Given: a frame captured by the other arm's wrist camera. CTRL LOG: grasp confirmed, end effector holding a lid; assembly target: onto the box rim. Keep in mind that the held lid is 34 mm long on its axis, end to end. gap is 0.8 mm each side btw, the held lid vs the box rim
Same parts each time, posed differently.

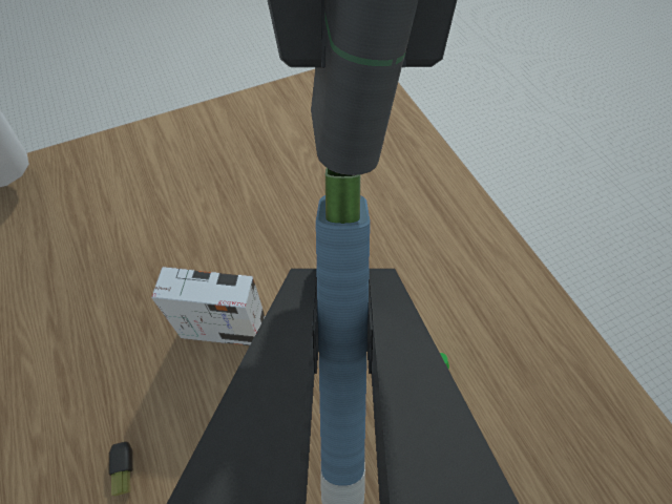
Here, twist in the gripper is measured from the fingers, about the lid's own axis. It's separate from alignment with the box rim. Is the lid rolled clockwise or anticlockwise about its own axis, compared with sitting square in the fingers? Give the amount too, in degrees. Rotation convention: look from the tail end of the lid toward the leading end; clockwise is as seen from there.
1 degree clockwise

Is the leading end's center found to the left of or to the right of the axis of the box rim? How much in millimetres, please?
0.0 mm

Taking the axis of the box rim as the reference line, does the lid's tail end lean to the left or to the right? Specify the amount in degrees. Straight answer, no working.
8 degrees right
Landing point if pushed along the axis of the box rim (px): (342,168)
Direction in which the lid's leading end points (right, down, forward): [-0.14, 0.67, 0.73]

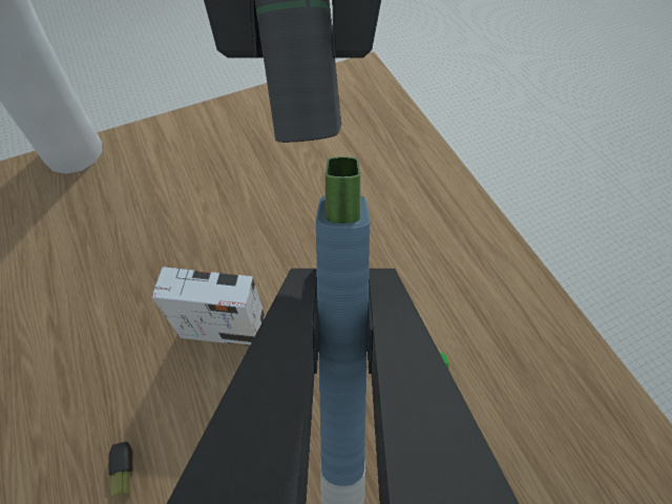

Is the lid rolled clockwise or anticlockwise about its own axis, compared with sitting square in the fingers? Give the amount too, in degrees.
2 degrees clockwise

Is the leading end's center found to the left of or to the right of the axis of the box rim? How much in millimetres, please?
6.7 mm left

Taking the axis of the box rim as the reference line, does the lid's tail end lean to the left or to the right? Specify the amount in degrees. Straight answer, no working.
6 degrees left
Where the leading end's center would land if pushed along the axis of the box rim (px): (312,168)
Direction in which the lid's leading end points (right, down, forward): [0.10, 0.93, 0.35]

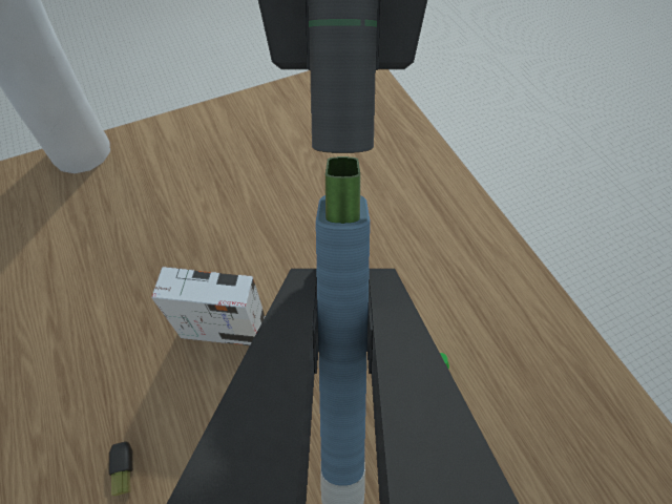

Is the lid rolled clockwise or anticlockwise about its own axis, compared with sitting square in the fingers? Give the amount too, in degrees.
0 degrees

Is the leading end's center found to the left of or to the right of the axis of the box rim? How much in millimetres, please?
0.0 mm

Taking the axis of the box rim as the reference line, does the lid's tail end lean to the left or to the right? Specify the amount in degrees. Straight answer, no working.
0 degrees
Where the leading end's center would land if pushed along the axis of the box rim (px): (342,166)
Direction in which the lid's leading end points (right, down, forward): [0.00, 0.92, 0.38]

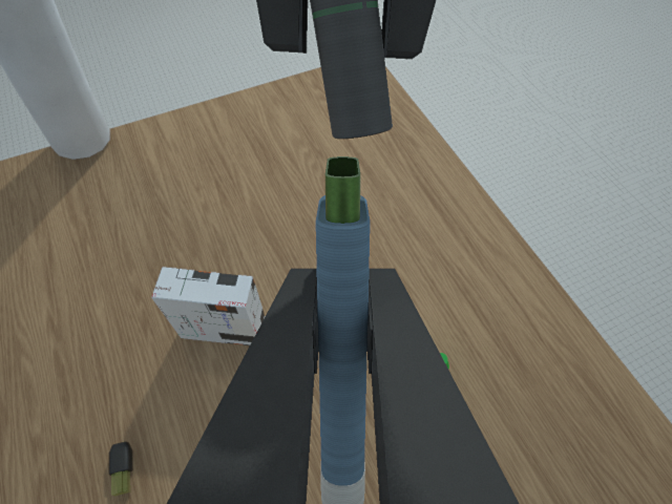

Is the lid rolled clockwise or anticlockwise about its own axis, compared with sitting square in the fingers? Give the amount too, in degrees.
0 degrees

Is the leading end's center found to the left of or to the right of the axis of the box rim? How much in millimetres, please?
4.0 mm right

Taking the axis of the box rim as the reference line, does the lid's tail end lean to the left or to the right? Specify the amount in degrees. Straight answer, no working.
9 degrees left
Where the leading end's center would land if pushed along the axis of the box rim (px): (360,163)
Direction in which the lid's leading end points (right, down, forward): [0.16, 0.91, 0.38]

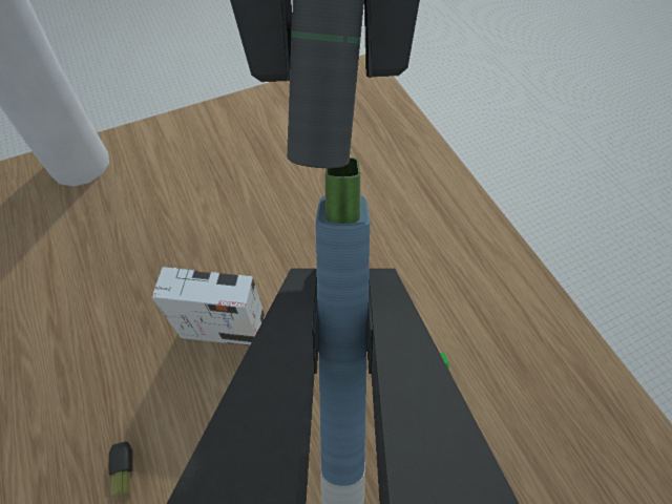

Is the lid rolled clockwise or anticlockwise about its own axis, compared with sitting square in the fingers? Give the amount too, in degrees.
0 degrees

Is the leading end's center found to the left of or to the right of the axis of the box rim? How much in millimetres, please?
5.0 mm left

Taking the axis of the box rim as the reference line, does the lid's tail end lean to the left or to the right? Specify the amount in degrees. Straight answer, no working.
5 degrees right
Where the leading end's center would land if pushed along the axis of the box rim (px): (320,168)
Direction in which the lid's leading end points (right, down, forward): [-0.09, 0.90, 0.43]

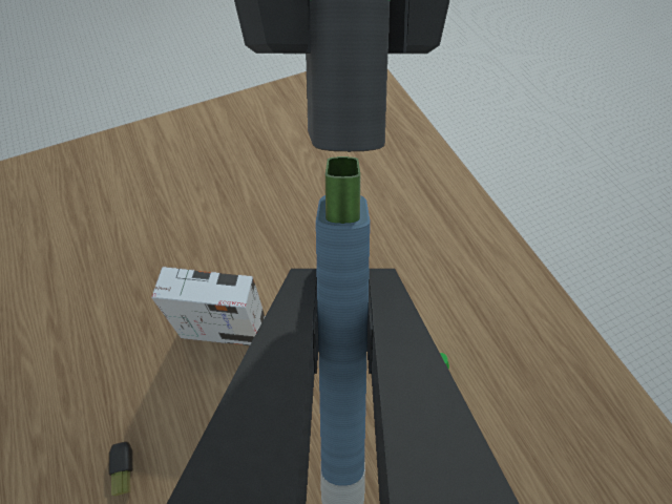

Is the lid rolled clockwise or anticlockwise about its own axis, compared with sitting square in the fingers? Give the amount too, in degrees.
18 degrees clockwise

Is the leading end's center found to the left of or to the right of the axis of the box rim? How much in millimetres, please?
0.1 mm right

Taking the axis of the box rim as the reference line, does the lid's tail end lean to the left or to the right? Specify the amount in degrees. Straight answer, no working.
0 degrees
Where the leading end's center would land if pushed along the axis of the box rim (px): (343,181)
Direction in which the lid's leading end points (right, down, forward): [0.00, 0.92, 0.38]

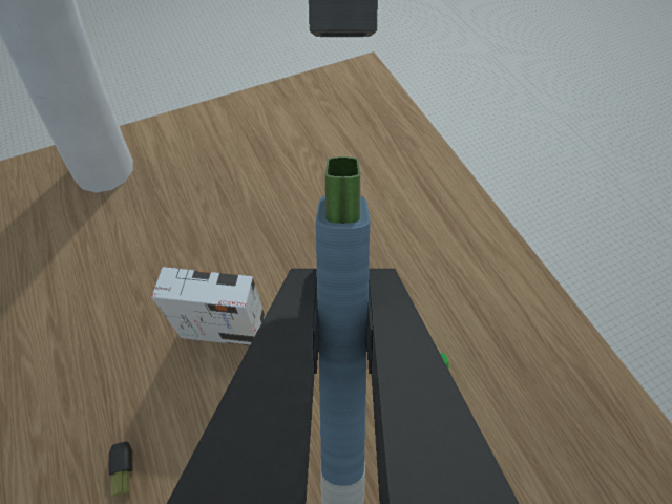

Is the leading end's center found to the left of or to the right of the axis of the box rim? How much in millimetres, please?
0.1 mm right

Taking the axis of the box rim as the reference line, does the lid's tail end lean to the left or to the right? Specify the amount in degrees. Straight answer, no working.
0 degrees
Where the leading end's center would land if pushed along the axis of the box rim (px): (343,167)
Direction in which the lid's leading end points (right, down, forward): [0.00, 0.92, 0.38]

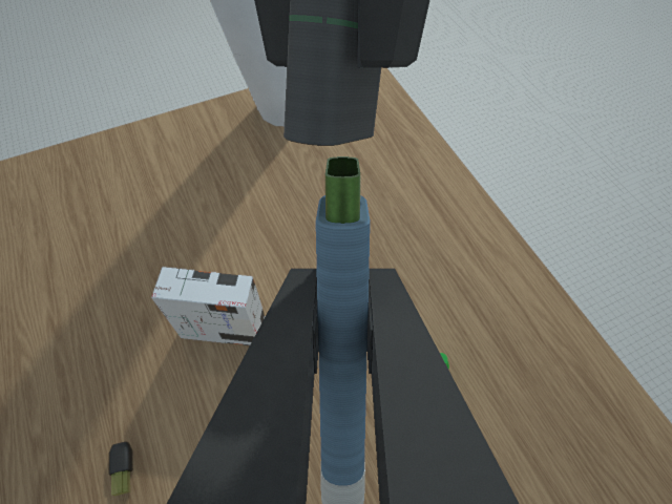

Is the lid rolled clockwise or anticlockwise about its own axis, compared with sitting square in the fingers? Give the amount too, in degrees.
0 degrees

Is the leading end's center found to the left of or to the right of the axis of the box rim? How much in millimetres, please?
2.5 mm left

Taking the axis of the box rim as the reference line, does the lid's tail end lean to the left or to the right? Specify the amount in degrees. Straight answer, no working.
6 degrees right
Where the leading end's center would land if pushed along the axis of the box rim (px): (331,162)
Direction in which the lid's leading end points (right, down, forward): [-0.10, 0.92, 0.38]
